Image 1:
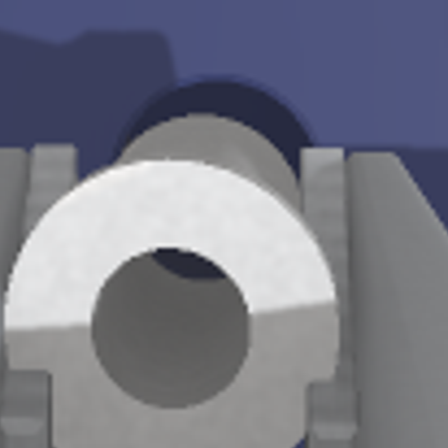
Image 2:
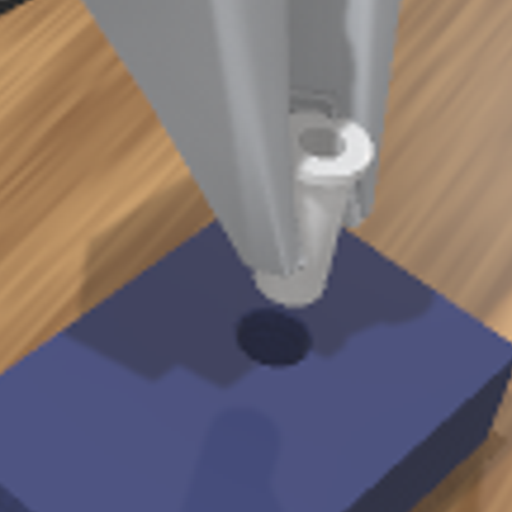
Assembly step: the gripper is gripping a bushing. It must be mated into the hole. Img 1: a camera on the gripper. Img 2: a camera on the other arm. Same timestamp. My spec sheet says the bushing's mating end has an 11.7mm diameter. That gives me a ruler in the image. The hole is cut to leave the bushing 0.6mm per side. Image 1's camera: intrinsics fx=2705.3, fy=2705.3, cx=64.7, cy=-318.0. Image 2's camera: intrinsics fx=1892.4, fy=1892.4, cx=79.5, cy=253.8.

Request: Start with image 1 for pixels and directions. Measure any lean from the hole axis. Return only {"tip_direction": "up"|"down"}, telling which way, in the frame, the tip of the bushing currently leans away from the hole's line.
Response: {"tip_direction": "up"}
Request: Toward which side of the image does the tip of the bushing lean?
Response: Right
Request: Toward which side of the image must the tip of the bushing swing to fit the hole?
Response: Left
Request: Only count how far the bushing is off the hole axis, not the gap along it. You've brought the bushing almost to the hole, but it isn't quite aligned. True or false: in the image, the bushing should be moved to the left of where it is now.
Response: False
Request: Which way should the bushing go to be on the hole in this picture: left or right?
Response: right
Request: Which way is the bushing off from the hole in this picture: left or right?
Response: left
